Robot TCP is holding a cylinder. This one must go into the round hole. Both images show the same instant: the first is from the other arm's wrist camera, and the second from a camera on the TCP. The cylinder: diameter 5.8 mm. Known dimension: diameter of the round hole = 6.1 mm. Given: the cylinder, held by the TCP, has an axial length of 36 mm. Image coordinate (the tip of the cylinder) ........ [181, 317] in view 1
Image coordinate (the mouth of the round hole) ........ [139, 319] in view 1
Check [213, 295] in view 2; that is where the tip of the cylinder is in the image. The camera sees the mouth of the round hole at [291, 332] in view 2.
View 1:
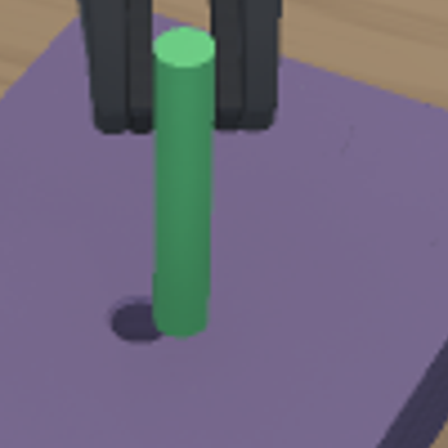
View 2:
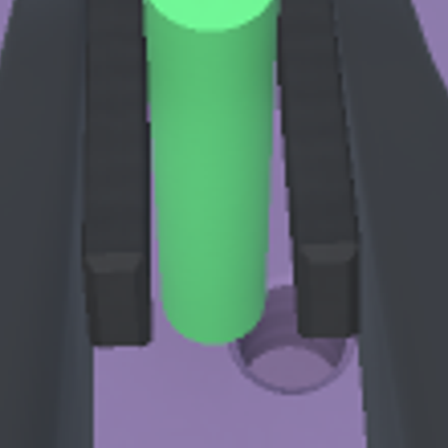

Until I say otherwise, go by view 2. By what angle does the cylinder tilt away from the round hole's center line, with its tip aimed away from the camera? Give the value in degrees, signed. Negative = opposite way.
-1
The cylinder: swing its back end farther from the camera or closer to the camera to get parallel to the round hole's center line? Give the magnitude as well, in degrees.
closer, 1°
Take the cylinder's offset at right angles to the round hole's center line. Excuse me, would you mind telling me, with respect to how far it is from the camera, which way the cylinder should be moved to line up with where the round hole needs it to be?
Nearer the camera
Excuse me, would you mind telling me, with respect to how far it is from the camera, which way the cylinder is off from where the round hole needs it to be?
Too far from the camera
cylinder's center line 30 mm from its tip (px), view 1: [184, 93]
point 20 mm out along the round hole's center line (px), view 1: [142, 173]
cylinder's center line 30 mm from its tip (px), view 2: [211, 34]
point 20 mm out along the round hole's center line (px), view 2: [295, 186]
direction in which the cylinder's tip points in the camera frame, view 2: [0.02, 0.46, 0.89]
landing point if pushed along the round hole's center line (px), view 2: [214, 306]
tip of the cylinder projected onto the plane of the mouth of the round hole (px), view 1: [180, 330]
